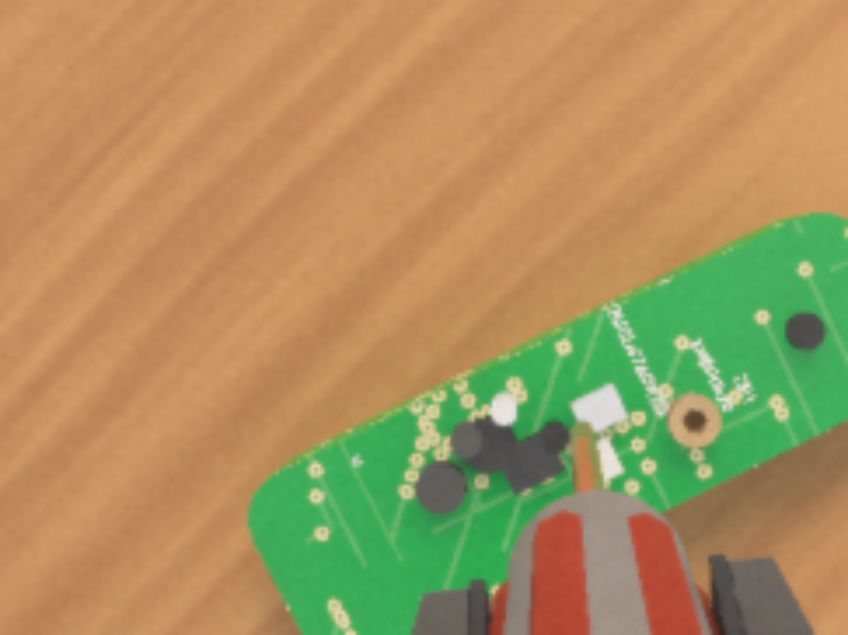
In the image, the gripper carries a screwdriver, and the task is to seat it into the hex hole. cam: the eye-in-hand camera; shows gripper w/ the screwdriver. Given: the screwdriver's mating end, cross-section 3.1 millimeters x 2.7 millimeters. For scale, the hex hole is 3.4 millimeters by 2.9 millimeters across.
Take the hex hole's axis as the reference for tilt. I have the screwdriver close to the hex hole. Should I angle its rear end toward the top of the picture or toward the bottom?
Top

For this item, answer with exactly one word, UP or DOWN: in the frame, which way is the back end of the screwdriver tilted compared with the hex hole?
DOWN

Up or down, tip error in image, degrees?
Up 5°

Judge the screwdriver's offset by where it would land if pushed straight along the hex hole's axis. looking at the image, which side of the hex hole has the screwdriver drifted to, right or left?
left

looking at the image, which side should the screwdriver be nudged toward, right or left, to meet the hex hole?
right

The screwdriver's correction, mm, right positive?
16 mm

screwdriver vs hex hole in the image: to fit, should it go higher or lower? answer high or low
low

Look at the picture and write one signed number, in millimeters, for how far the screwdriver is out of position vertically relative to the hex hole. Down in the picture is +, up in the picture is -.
-1 mm
